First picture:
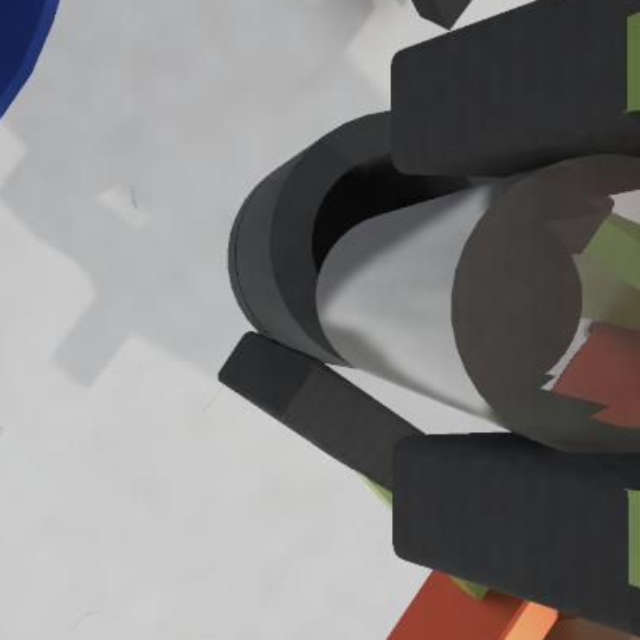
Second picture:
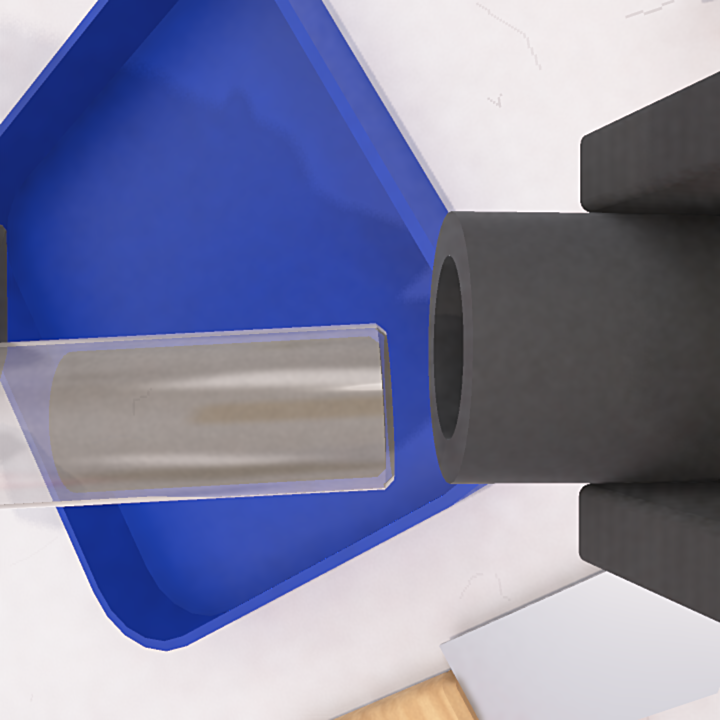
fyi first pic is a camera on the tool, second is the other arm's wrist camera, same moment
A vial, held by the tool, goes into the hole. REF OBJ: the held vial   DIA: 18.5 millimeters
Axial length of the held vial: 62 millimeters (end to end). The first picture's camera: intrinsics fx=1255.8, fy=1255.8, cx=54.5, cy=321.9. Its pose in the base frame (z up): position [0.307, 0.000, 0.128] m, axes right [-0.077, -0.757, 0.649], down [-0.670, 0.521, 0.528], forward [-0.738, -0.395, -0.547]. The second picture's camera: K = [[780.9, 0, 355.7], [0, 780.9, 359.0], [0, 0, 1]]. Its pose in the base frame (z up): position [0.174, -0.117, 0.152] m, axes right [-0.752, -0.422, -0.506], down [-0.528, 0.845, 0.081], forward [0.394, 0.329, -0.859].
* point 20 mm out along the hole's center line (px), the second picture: [271, 347]
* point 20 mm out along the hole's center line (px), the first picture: [456, 231]
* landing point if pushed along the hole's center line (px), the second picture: [449, 405]
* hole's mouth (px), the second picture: [446, 347]
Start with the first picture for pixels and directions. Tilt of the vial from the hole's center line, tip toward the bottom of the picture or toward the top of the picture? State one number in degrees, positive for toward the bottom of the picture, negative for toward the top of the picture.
-1
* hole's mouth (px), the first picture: [402, 242]
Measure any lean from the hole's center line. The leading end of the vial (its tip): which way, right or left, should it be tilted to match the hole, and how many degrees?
Left, 4°
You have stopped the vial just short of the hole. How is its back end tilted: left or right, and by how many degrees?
Left, 4°
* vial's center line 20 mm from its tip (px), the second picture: [211, 414]
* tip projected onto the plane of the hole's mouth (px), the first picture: [383, 297]
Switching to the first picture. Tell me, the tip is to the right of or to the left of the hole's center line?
left
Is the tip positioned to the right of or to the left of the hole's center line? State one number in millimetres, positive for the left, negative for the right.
+2.2
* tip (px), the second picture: [389, 405]
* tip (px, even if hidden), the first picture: [399, 296]
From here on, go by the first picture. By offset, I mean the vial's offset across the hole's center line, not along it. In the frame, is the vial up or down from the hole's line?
It's down from the line in the frame.
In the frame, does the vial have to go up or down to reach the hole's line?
It has to go up in the frame.
